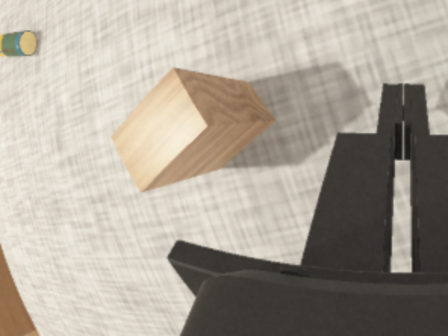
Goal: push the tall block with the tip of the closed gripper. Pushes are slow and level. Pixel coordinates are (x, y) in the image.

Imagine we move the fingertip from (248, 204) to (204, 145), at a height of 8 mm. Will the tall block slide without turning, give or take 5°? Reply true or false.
false
